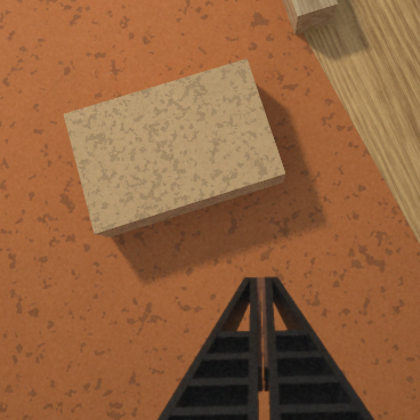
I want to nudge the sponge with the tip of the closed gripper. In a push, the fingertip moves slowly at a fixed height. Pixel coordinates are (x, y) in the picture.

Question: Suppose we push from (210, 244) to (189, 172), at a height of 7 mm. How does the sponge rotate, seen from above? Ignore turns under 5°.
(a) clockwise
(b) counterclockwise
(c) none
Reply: c
